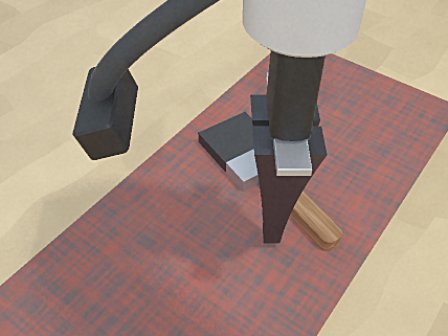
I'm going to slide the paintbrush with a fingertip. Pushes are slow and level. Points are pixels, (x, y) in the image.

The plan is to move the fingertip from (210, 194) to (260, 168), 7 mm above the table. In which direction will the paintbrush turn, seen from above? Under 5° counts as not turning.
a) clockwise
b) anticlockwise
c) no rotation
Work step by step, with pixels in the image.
In the image, it goes mostly right.
The center of mass is at (262, 168).
The push's line passes through the center of mass.
Pushing right, through the center of mass, slides it with almost no turn.
Answer: c
